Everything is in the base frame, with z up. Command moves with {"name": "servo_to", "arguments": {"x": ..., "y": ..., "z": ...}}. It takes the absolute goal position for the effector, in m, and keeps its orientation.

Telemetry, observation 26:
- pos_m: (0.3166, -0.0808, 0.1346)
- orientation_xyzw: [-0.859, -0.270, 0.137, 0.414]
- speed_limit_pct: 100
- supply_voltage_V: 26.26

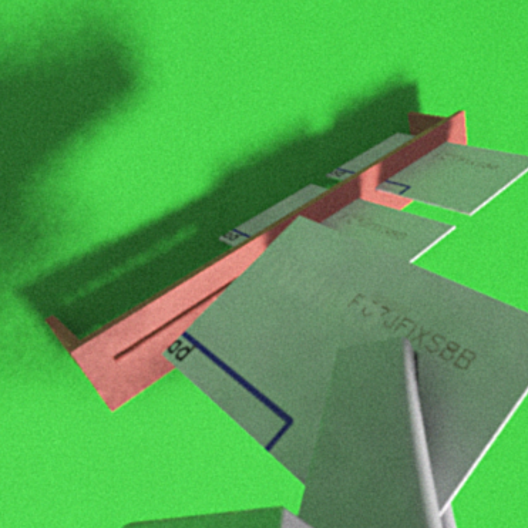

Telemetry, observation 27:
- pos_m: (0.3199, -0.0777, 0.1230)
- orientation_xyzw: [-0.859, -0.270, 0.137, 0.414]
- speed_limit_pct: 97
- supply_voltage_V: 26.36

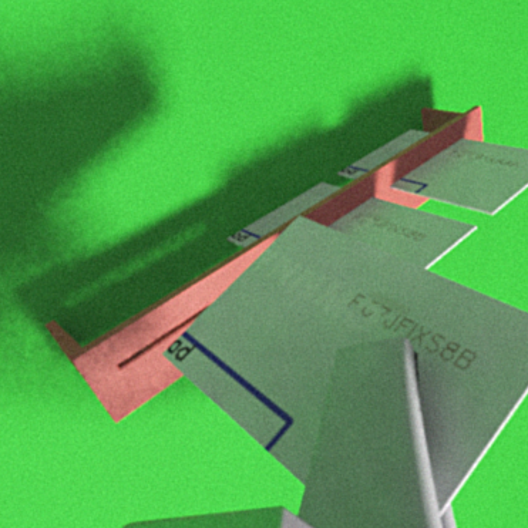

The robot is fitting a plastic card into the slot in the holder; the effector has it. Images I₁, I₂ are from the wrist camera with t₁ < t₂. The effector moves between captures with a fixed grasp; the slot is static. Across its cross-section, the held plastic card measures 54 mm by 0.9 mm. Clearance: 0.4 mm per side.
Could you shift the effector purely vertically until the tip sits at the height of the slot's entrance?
{"name": "servo_to", "arguments": {"x": 0.3199, "y": -0.0777, "z": 0.0906}}
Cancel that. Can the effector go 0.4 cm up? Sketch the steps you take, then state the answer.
Now at (0.3199, -0.0777, 0.1230)
Move by (0.0000, 0.0000, 0.0040)
x: 0.3199 + 0.0000 = 0.3199
y: -0.0777 + 0.0000 = -0.0777
z: 0.1230 + 0.0040 = 0.1270
Answer: {"name": "servo_to", "arguments": {"x": 0.3199, "y": -0.0777, "z": 0.1270}}
